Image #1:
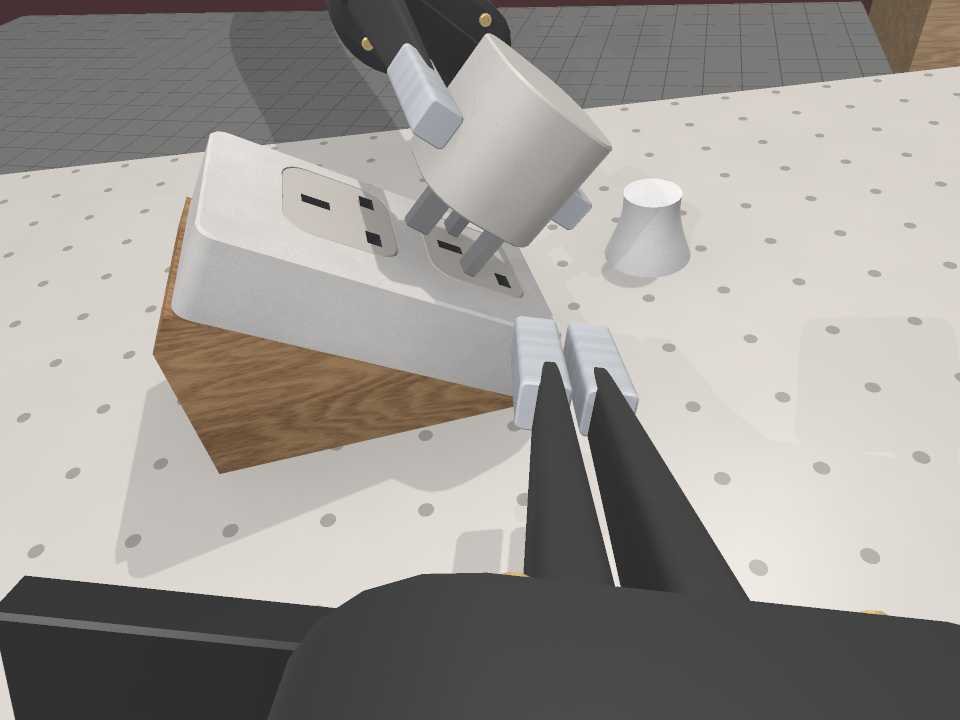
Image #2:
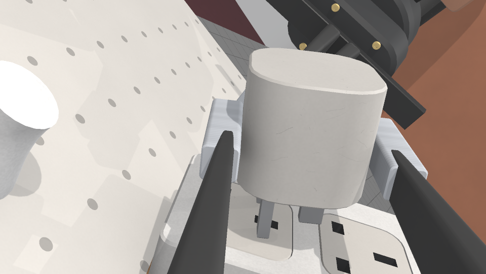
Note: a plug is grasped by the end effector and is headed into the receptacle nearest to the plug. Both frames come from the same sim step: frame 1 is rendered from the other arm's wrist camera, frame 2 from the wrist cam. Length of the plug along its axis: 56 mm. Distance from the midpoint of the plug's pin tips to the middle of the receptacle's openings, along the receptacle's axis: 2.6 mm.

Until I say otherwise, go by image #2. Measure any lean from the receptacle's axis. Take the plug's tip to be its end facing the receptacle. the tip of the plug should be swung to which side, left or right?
left

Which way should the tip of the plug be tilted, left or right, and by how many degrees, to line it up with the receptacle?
Left, 11 degrees

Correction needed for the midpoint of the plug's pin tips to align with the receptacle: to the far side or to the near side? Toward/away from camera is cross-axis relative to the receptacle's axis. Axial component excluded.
near side

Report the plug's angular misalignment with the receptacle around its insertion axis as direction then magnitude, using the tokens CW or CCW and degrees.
CCW 4

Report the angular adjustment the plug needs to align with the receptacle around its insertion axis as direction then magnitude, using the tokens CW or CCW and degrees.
CW 4

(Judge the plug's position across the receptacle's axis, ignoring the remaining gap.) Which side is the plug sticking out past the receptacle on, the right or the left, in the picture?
right
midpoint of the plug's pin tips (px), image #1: (434,237)
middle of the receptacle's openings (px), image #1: (469,253)
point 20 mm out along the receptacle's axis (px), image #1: (498,202)
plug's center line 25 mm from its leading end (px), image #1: (483,175)
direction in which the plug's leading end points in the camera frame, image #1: [-0.61, 0.66, 0.43]
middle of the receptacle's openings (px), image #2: (246,215)
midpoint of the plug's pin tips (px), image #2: (288,218)
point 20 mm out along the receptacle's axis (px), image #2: (263,168)
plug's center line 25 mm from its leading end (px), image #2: (299,155)
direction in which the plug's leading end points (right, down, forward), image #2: [-0.12, 0.91, 0.39]
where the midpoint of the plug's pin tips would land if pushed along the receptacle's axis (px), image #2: (286,224)
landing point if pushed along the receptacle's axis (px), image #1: (430,244)

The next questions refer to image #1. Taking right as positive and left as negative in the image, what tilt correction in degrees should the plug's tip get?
10°

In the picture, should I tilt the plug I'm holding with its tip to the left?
No
